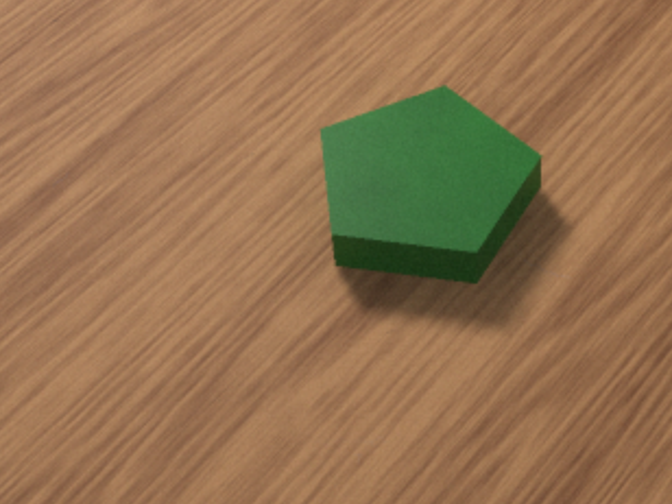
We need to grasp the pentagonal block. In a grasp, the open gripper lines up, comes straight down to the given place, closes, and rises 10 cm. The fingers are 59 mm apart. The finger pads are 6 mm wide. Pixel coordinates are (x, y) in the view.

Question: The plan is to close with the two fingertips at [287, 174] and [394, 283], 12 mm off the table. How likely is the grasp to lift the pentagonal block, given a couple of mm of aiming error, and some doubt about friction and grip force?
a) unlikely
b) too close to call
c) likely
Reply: a
